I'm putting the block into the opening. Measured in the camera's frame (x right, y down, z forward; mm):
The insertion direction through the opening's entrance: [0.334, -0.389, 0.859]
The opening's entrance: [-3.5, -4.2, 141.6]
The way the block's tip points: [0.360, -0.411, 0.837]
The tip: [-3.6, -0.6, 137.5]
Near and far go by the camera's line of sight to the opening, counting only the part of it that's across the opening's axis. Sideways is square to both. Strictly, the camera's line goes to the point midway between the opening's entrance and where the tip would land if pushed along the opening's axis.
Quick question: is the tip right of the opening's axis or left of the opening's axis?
Right
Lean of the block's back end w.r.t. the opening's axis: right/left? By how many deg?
0°
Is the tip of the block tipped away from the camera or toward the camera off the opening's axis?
Toward
